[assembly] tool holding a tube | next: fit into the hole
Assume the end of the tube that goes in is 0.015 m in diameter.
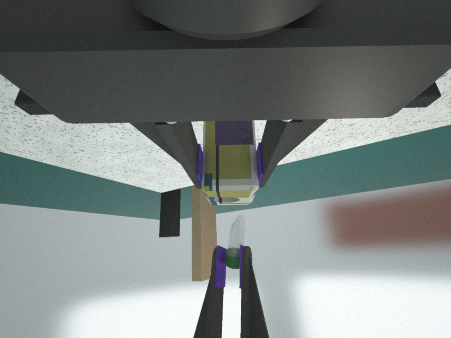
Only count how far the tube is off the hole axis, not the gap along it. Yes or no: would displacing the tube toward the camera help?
Yes
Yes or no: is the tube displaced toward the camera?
No
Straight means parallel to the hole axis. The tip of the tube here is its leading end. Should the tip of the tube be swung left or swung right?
It should be swung left.
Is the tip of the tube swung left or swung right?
It's swung right.
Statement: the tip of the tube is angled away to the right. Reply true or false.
true
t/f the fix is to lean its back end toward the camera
true
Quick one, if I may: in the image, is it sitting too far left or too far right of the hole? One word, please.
right
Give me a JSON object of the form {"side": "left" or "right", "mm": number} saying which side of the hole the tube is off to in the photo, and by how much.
{"side": "right", "mm": 10.8}
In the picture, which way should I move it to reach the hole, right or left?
left
